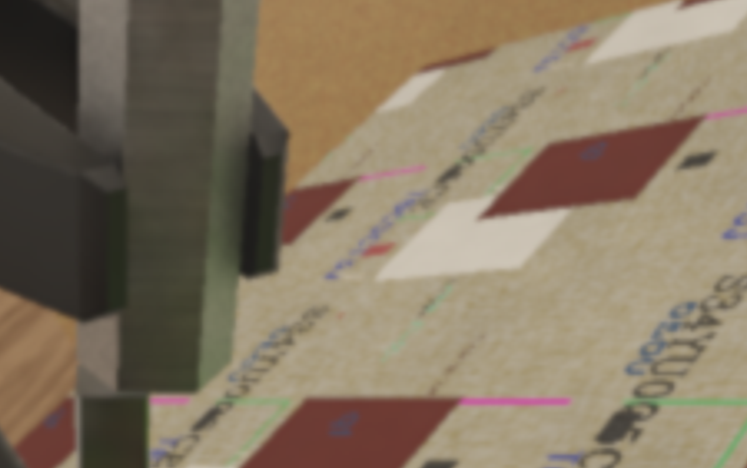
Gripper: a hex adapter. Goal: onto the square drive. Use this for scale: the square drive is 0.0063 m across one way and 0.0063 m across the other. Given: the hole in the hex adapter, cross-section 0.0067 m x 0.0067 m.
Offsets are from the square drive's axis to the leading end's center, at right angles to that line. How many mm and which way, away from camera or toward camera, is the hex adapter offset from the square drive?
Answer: 1.6 mm toward the camera.
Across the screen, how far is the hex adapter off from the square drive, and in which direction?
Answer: 3.5 mm to the right
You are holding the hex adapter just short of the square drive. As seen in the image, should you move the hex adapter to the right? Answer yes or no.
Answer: No
